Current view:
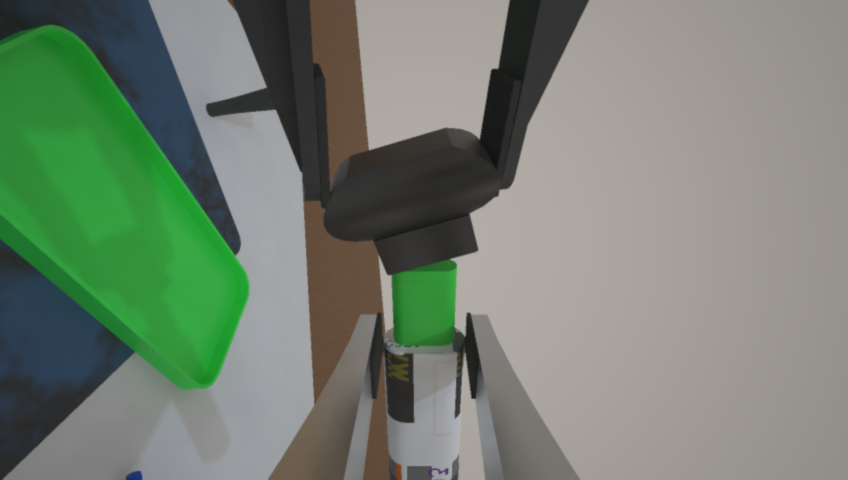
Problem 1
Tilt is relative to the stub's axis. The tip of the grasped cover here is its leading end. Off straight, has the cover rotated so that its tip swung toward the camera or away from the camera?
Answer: Away from the camera
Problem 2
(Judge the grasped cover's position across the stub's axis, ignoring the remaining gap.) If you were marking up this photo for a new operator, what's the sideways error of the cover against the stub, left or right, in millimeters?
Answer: Right, 1.9 mm
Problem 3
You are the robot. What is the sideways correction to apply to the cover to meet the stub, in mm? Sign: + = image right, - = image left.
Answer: -1.9 mm
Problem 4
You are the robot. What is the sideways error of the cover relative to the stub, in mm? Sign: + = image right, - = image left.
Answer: +1.9 mm
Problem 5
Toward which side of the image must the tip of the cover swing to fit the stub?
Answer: Left
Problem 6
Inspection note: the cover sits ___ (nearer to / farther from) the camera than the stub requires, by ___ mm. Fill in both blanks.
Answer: Farther from, 1.5 mm
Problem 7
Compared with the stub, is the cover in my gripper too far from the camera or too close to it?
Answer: It's too far from the camera.
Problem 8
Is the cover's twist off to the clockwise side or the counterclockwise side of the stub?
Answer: counterclockwise
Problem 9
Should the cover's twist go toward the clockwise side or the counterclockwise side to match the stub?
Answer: clockwise
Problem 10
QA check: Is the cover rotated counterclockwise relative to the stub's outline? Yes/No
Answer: Yes
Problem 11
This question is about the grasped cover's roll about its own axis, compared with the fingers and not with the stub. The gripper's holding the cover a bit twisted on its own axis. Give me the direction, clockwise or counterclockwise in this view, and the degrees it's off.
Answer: Clockwise, 13°
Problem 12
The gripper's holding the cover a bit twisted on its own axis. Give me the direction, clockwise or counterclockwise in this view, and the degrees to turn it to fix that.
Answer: Counterclockwise, 13°
